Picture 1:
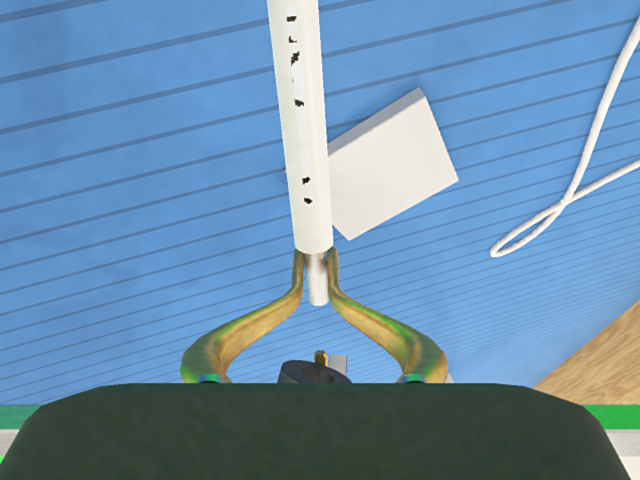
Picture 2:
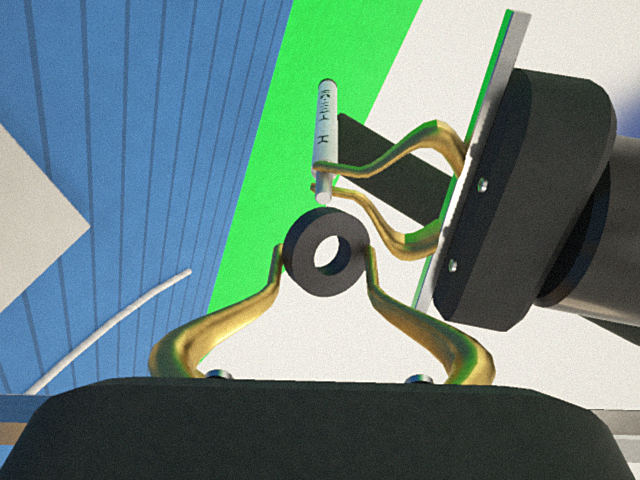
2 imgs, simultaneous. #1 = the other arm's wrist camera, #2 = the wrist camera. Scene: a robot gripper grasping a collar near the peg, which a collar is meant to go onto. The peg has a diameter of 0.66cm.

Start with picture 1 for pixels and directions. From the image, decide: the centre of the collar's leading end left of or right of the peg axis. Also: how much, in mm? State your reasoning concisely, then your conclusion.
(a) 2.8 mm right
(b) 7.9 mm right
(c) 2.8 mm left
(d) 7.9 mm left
Leading end at (318, 375), peg at (319, 300)
Gap along the axis ≈ 32.9 mm
Pushed straight on, it lands at (310, 300)
Its miss has a component of 8.8 px left
Scale that way ≈ 3.19 px/mm
Offset = 8.8 / 3.19 = 2.8 mm
So: c
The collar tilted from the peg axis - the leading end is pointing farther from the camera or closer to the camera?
Farther
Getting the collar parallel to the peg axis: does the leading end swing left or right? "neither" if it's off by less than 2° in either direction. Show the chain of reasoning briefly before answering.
Leading end at (318, 375)
10 mm back along its center line: (310, 401)
If it were straight, that would be at (320, 394)
The difference has a component of 10.3 px left
At about 2.79 px/mm, that's 10.3 / 2.79 = 3.7 mm
Its rear end leans asin(3.7 / 10) = 22° that way, so its leading end points right
So: Left
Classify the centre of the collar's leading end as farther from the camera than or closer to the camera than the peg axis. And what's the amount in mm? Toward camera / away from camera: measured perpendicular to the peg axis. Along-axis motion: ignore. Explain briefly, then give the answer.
Picture 1: leading end at (318, 375), peg at (319, 300)
Picture 2: leading end at (320, 247), peg at (323, 198)
Let g be the gap along the axis, d the offset away from picture 1's camera, and s the offset to the right in picture 1
s ≈ -2.7 mm
In picture 1 it looks 25.7 mm out along the axis: 0.79 g - 0.61 d - 0.01 s = 25.7
In picture 2 it looks -0.1 mm across the axis (right is positive): -0.99 d - 0.16 s = -0.1
Solving: g = 32.9 mm, d = 0.5 mm
So: 0.5 mm farther
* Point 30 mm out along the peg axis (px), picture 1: (325, 369)
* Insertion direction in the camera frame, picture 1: [-0.07, -0.87, -0.49]
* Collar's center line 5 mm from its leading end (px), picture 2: (328, 252)
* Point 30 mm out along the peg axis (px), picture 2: (321, 248)
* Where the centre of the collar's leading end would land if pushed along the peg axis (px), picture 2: (323, 191)
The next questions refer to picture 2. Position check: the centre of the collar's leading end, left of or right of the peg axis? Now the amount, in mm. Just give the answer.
0.1 mm left
